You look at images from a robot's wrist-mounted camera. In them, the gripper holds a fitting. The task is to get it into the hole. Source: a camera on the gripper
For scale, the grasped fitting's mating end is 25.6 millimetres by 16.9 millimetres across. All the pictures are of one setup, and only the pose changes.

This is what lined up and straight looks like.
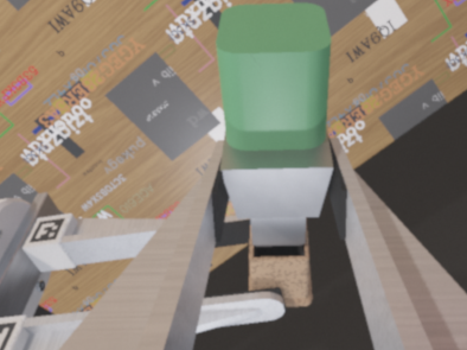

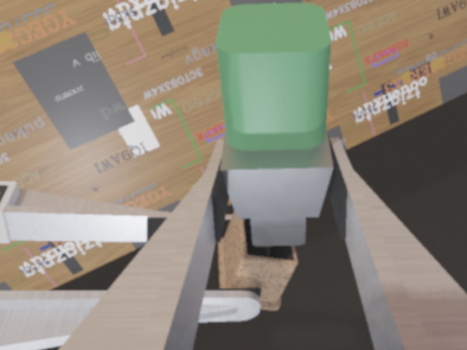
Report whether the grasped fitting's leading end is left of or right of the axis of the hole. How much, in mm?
2.2 mm right
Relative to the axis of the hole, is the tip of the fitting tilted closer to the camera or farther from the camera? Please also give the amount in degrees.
10 degrees farther
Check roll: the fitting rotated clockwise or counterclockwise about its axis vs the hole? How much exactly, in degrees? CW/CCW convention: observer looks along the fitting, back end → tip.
7 degrees clockwise

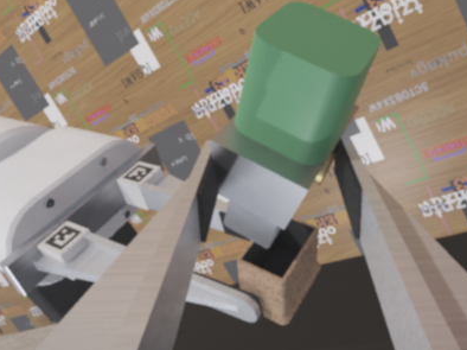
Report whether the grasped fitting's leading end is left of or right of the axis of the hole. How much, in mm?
5.8 mm left
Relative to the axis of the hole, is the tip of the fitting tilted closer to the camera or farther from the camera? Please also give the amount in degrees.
4 degrees farther
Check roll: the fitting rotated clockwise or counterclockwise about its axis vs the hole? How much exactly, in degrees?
4 degrees counterclockwise

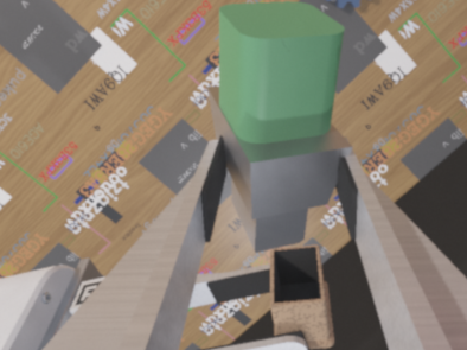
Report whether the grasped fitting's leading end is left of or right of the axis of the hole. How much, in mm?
7.6 mm left
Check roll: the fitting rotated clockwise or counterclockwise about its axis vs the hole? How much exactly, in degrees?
21 degrees counterclockwise

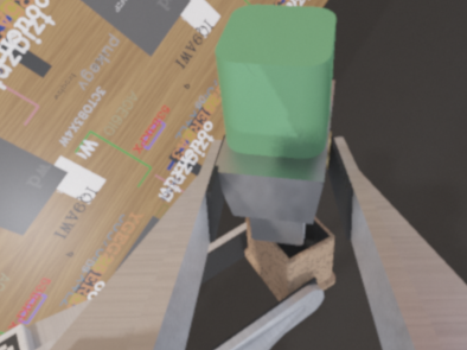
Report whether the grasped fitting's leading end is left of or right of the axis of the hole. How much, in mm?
2.0 mm left
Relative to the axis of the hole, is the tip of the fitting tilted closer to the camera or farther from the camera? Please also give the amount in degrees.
4 degrees farther
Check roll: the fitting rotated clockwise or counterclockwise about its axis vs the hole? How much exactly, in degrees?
42 degrees clockwise

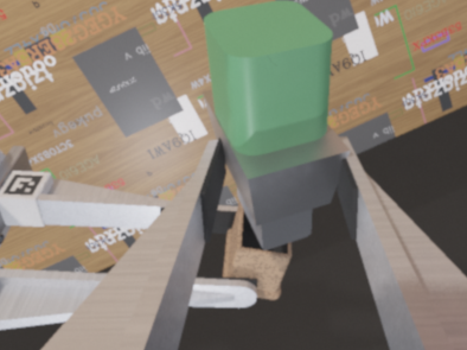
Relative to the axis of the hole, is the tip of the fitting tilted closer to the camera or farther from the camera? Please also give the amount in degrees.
4 degrees farther
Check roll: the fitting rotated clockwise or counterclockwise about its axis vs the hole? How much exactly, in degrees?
21 degrees counterclockwise

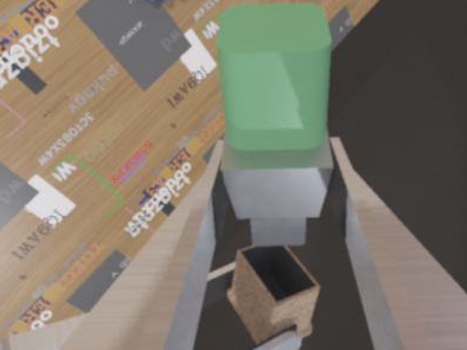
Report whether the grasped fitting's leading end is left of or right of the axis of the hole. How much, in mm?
3.1 mm left
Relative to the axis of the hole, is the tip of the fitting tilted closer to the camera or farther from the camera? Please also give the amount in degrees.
8 degrees farther
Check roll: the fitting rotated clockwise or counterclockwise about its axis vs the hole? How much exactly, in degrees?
31 degrees clockwise
